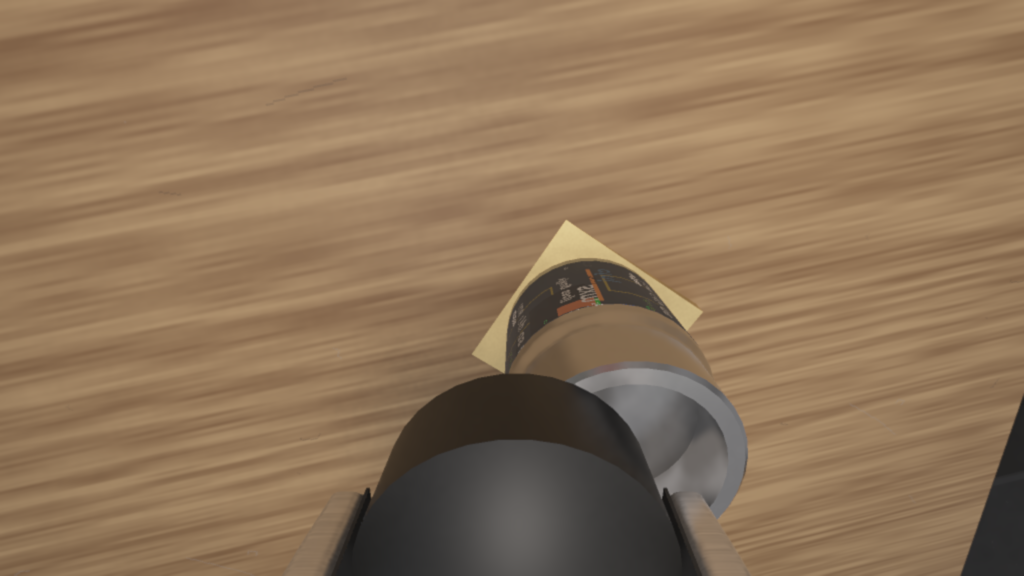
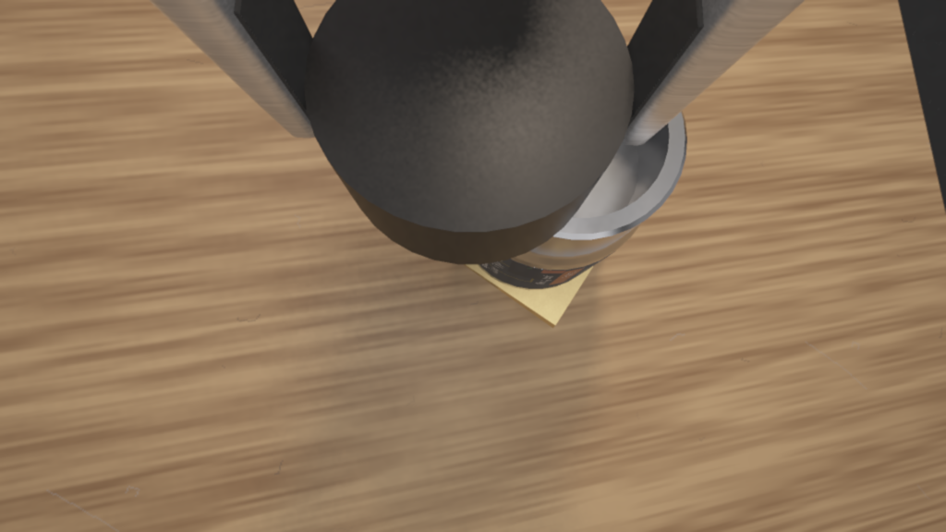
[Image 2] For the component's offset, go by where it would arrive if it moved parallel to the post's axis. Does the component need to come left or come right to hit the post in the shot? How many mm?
Right, 23.0 mm

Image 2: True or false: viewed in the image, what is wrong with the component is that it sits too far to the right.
False

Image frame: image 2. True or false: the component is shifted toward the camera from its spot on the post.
True

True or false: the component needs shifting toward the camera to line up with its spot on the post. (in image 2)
False

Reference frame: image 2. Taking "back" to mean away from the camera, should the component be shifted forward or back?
back

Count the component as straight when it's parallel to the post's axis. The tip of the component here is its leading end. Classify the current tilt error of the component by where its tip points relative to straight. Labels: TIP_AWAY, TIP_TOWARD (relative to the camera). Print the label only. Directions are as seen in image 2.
TIP_TOWARD
